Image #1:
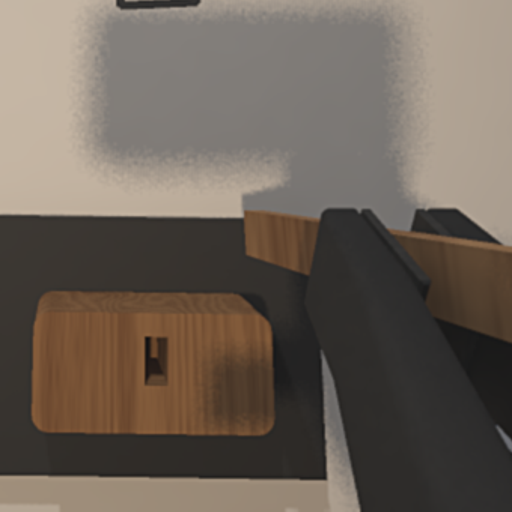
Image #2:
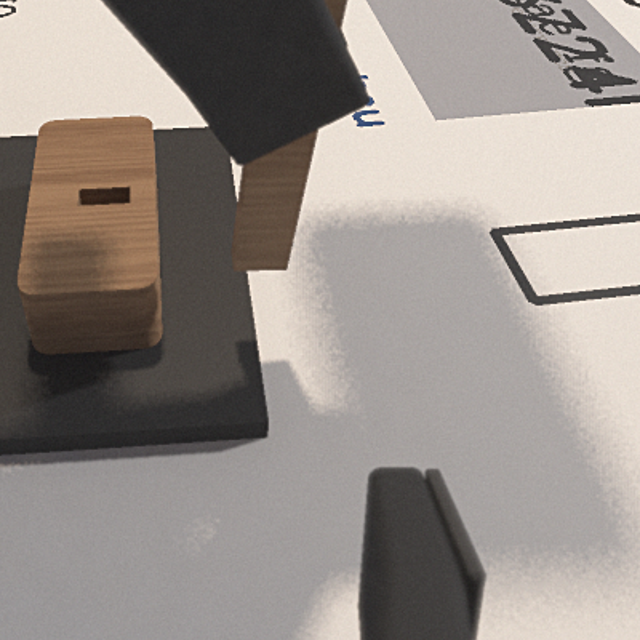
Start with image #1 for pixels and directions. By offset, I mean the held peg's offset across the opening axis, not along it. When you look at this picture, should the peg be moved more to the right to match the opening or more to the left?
left

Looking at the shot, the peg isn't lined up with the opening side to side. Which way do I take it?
Left

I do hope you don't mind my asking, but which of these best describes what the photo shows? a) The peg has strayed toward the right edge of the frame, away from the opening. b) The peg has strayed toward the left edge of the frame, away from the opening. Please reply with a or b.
a

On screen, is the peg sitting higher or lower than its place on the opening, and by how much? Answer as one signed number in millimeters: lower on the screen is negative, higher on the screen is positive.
+33.8 mm

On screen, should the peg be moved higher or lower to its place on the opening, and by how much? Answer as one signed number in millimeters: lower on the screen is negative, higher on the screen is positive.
-33.8 mm

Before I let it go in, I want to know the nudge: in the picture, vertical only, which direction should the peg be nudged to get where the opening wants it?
Down

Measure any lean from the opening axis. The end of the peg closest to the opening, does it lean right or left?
It leans left.

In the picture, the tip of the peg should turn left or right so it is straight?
right

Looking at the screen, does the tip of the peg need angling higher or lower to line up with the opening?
Higher

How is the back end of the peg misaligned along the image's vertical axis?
Tilted up

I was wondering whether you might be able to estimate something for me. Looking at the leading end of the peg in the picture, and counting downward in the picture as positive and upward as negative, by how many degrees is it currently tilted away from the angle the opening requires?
+3.4°
